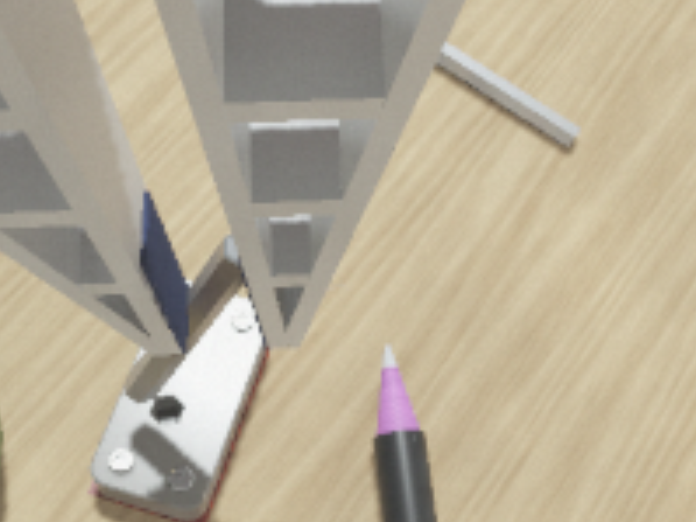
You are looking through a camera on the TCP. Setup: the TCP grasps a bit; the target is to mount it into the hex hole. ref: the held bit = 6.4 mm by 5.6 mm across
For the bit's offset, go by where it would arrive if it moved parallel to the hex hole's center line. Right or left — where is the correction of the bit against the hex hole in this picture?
Right
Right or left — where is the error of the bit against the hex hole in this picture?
Left
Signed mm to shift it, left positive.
-4.1 mm
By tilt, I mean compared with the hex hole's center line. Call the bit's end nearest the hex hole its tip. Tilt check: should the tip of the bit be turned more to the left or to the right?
right
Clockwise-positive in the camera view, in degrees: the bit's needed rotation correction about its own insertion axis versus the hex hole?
19°
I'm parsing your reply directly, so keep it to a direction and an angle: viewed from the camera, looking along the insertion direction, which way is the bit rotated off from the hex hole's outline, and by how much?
counterclockwise 19°
